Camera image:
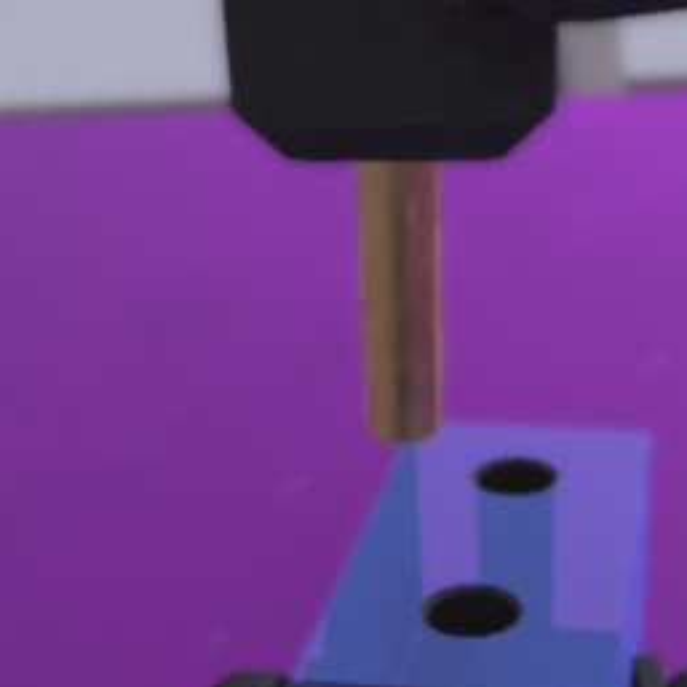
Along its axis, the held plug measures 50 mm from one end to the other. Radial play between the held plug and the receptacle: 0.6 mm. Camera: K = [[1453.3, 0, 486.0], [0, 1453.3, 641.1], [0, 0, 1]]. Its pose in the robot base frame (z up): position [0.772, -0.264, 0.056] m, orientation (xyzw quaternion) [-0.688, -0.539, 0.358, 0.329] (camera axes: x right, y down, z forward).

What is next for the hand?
Twist the held plug 11° clockwise, as seen from its tail end. Move the held plug 6 mm right and 3 mm closer to the camera. Then guide it straight in.
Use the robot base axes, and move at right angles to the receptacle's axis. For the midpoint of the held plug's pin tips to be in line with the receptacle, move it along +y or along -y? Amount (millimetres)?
5 mm +y
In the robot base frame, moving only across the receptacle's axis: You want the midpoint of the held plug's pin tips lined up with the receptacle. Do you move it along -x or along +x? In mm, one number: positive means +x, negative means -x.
+4
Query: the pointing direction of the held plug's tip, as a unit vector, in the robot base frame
[-0.06, -0.14, -0.99]
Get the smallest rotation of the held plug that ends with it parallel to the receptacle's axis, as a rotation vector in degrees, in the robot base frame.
[1, -2, 0]
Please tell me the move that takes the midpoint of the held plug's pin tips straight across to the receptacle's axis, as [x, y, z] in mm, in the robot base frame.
[4.0, 5.0, -0.7]
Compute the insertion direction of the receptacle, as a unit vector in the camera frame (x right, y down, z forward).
[0.02, 0.85, 0.53]
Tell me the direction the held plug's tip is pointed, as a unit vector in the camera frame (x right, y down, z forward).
[-0.01, 0.83, 0.56]
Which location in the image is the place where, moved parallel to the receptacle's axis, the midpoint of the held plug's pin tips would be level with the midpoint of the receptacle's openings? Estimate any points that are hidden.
(412, 517)
